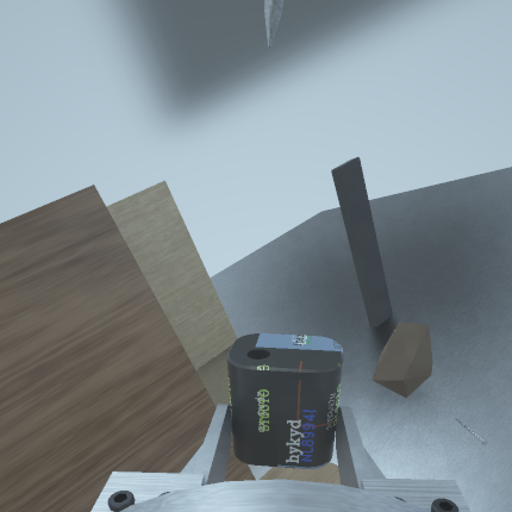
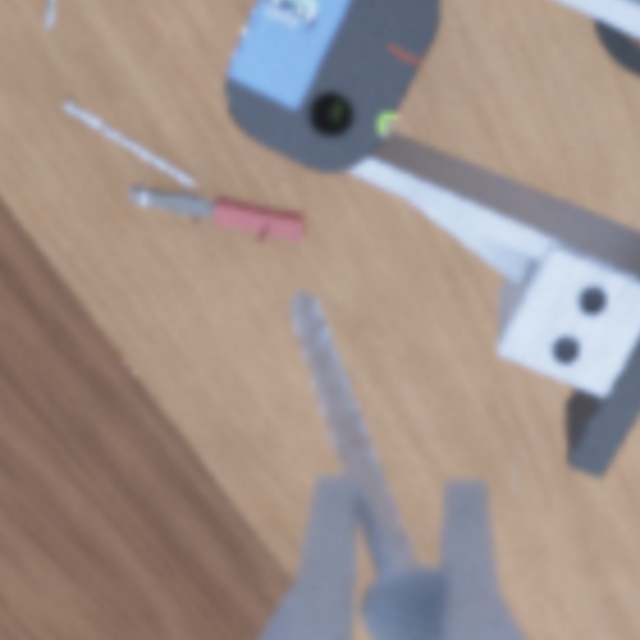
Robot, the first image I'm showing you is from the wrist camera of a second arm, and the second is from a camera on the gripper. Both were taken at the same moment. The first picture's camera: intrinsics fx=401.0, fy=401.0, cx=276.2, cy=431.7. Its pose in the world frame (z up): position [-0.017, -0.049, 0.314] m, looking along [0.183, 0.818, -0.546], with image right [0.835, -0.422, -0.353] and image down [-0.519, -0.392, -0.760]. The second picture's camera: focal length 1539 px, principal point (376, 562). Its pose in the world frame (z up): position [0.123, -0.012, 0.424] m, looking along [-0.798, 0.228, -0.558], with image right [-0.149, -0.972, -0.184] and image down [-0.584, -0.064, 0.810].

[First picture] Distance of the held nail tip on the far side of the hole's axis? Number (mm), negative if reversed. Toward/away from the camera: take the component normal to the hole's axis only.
-0.3

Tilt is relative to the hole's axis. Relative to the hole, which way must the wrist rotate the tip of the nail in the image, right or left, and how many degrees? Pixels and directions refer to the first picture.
Right, 9 degrees

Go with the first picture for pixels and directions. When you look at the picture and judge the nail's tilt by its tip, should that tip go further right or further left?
The tip should go further right.

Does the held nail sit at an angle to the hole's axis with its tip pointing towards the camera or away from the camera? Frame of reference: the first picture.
away

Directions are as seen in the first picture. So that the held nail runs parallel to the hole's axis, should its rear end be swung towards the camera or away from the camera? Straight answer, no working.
away

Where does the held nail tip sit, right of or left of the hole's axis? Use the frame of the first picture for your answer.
right

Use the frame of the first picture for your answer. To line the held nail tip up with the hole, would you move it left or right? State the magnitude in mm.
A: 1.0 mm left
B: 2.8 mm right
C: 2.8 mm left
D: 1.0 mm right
C
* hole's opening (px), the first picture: (258, 354)
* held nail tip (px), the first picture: (269, 47)
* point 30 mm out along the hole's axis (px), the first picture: (255, 213)
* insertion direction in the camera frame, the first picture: [-0.01, 0.81, 0.59]
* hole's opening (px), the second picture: (330, 114)
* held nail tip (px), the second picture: (298, 291)
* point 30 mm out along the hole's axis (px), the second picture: (309, 214)
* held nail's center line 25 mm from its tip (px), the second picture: (338, 405)
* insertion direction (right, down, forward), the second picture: [0.05, -0.58, 0.81]
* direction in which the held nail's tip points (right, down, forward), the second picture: [-0.17, -0.50, 0.85]
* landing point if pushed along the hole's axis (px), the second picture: (340, 93)
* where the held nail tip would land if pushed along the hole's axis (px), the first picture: (270, 354)

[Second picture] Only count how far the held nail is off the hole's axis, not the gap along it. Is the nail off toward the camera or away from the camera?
toward the camera

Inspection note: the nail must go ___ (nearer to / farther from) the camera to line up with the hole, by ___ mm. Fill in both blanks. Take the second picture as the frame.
Farther from, 2.8 mm
